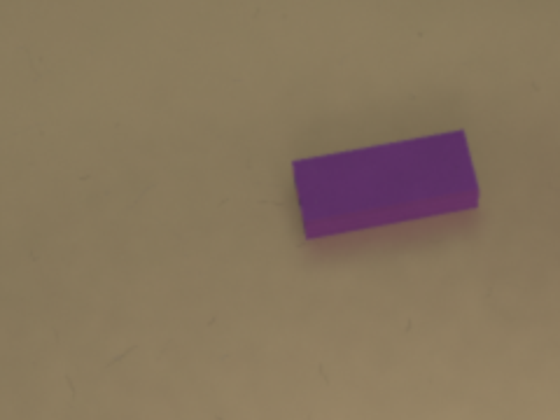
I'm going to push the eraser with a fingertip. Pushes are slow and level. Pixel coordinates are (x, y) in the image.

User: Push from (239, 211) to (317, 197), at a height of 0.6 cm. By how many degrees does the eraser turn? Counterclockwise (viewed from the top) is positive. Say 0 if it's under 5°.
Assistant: 0
